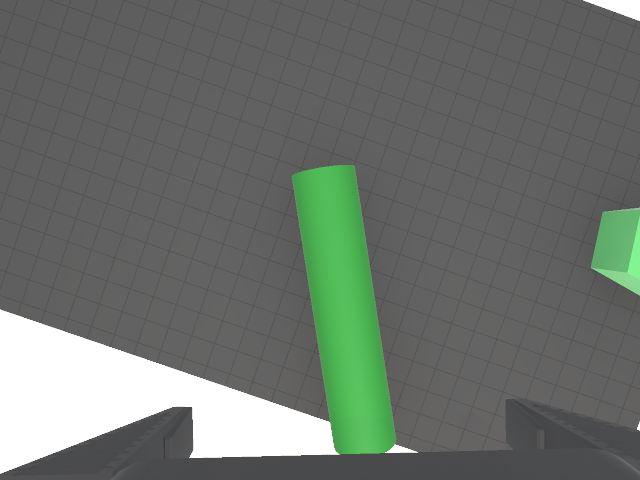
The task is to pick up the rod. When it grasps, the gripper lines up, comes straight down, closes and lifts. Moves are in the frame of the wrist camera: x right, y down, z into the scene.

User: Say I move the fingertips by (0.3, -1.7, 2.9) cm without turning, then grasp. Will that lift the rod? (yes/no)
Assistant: no

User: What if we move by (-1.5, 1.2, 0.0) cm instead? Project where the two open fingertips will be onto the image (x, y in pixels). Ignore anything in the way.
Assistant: (144, 464) and (456, 456)

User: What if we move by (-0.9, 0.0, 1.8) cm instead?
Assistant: (183, 407) and (460, 400)
